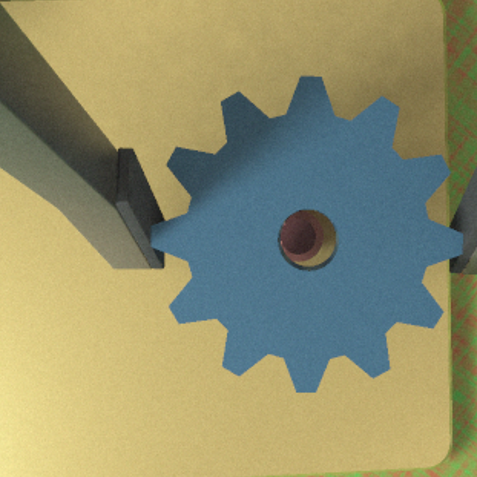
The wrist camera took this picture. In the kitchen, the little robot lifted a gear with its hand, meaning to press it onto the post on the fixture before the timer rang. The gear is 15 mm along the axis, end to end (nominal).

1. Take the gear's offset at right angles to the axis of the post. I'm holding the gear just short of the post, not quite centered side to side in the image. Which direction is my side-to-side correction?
Leftward.
